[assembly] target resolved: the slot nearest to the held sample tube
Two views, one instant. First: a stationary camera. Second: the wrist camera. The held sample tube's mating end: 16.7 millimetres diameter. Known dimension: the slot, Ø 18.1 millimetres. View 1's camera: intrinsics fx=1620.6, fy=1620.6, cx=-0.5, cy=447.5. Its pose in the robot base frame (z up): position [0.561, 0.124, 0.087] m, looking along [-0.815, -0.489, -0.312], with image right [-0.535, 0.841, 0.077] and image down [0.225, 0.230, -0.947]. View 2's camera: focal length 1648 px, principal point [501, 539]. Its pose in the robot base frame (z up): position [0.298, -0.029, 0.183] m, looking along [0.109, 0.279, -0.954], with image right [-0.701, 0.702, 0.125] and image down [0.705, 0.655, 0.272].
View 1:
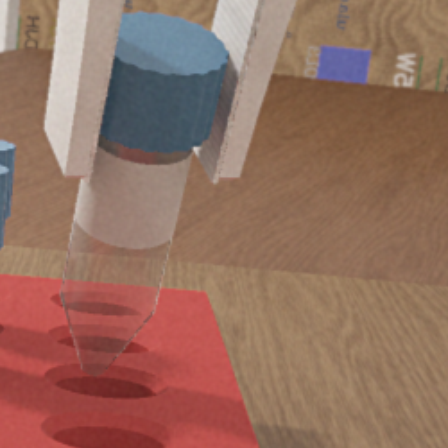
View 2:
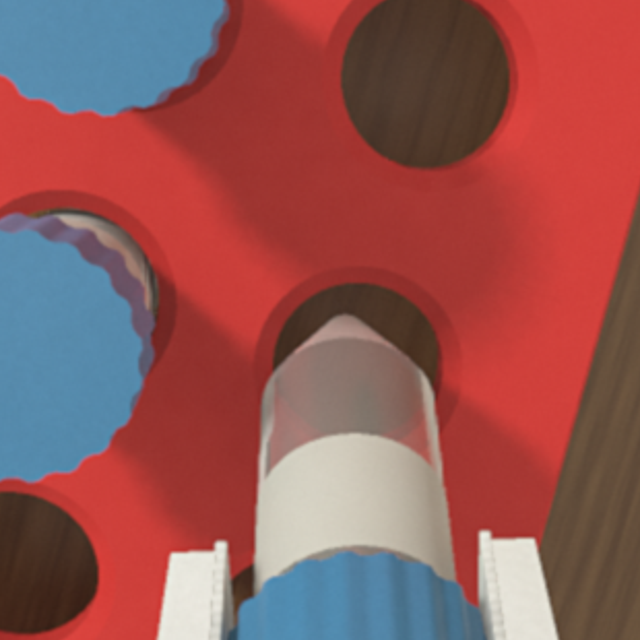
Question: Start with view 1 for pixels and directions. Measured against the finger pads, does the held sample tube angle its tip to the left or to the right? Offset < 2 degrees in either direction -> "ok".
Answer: ok
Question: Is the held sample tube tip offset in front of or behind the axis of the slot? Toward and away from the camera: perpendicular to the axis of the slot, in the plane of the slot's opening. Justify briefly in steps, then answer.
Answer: Tip at [93, 368], slot at [106, 380]
Gap along the axis ≈ 0.9 mm
Pushed straight in, it lands at [92, 373]
Its miss has a component of 5.4 px away from the viewer
Scale that way ≈ 1.5 px/mm
Offset = 5.4 / 1.5 = 3.6 mm
=> behind
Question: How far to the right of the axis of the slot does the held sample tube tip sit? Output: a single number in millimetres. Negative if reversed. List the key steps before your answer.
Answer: Tip at [93, 368], slot at [106, 380]
Gap along the axis ≈ 0.9 mm
Pushed straight in, it lands at [92, 373]
Its miss has a component of 14.4 px to the left
Scale that way ≈ 5.65 px/mm
Offset = 14.4 / 5.65 = 2.5 mm
=> -2.5
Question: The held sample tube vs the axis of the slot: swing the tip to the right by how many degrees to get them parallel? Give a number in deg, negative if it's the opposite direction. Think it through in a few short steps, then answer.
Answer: Tip at [93, 368]
50 mm back along its center line: [146, 119]
If it were straight, that would be at [121, 83]
The difference has a component of 28.0 px to the right
At about 6.13 px/mm, that's 28.0 / 6.13 = 4.6 mm
Its tail end leans asin(4.6 / 50) = 5° that way, so its tip points to the left
=> 5
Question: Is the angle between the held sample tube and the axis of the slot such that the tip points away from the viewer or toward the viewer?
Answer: away
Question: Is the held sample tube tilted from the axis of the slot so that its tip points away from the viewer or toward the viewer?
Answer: away
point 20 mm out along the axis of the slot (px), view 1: [117, 269]
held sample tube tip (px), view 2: [345, 332]
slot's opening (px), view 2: [358, 371]
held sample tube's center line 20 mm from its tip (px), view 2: [349, 441]
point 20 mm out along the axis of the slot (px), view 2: [368, 408]
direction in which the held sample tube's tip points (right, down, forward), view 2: [-0.10, -0.61, 0.79]
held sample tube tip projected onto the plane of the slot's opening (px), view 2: [345, 331]
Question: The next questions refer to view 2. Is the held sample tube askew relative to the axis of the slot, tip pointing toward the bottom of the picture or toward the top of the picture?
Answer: up
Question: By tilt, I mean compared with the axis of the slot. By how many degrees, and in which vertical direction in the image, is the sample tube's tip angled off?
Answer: 22° up
